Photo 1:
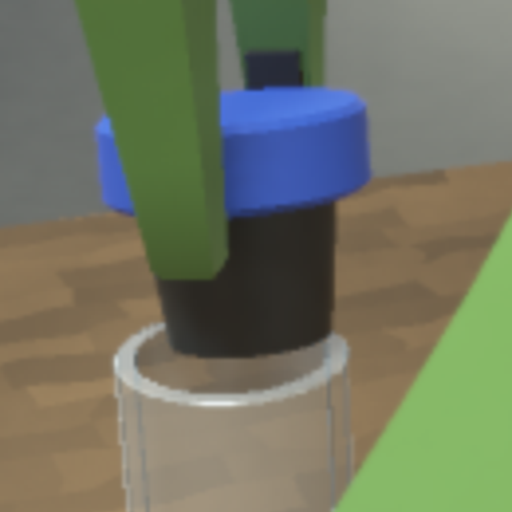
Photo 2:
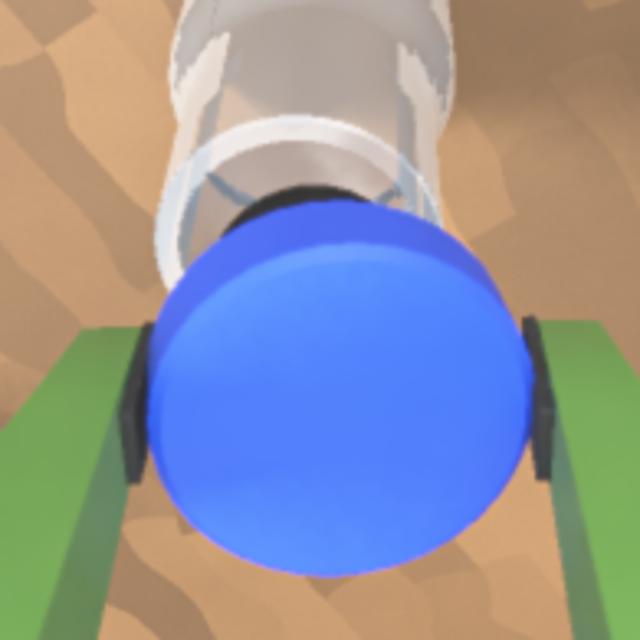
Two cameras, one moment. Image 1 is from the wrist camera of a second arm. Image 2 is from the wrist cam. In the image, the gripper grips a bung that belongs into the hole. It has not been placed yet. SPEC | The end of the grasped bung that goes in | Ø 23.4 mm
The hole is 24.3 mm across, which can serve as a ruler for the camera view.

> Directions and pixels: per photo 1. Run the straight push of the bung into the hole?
Not yet. Swing the bung's back end 2° to the right and 9° nearer to the camera, pivoting on its leading end. Move the bung 3 mm to the left. Then guide it straight in.
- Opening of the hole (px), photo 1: [231, 353]
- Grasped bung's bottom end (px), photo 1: [251, 337]
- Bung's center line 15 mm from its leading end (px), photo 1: [240, 217]
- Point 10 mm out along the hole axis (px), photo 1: [227, 277]
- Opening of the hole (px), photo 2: [298, 249]
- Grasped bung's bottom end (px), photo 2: [310, 278]
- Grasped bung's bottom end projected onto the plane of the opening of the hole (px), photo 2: [310, 269]
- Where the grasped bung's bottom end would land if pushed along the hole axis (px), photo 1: [251, 350]
